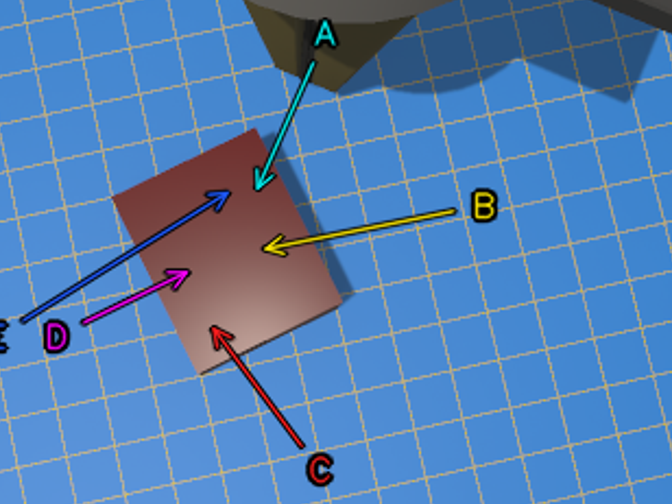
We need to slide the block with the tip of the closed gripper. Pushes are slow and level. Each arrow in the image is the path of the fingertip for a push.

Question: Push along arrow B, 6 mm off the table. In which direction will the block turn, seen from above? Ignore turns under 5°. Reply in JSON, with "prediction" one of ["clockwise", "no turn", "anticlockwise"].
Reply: {"prediction": "no turn"}
